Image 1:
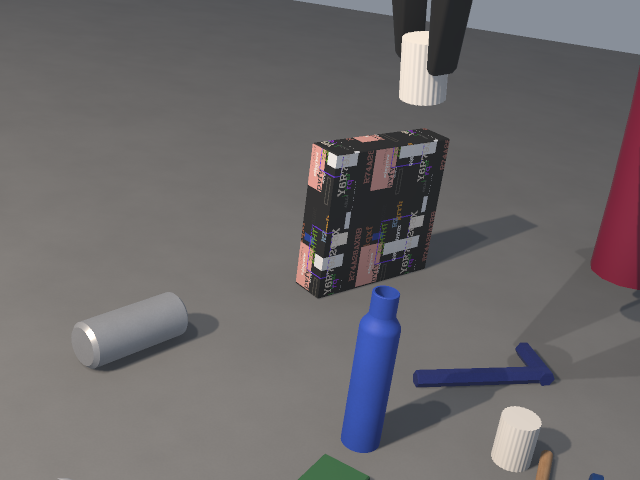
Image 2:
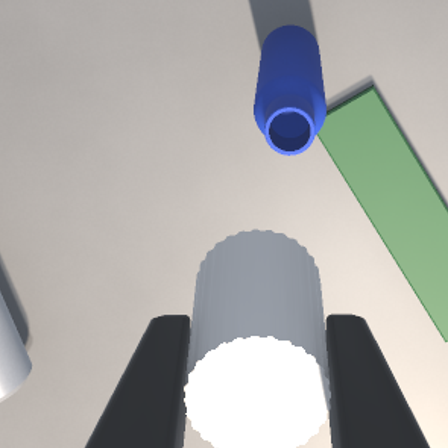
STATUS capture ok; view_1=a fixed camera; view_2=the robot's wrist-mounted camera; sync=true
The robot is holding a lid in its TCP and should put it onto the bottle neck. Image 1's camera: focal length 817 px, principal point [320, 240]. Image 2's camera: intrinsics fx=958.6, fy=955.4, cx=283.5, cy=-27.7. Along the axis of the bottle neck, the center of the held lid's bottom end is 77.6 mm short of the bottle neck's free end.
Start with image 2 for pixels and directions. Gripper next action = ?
Swing the lid's back end 2° to the left and 8° toward the viewer, pivoting on its leading end. Move the lid 4.2 mm to the right and 3.4 mm away from the viewer. Then slide it straight on.

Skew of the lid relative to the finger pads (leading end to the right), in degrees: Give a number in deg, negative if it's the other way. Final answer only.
0
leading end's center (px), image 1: [422, 97]
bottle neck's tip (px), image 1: [386, 292]
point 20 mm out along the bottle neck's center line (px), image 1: [394, 246]
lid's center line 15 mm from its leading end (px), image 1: [425, 56]
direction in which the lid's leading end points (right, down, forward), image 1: [0.00, 0.87, 0.50]
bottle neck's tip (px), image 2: [289, 131]
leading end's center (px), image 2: [258, 283]
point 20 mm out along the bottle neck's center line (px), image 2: [289, 163]
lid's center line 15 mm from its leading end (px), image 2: [257, 358]
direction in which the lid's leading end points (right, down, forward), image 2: [-0.02, -0.29, 0.96]
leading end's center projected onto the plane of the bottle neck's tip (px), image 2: [271, 115]
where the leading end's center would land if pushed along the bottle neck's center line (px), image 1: [388, 286]

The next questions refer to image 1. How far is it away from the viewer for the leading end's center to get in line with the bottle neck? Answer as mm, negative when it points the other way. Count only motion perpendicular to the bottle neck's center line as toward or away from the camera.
-5.4
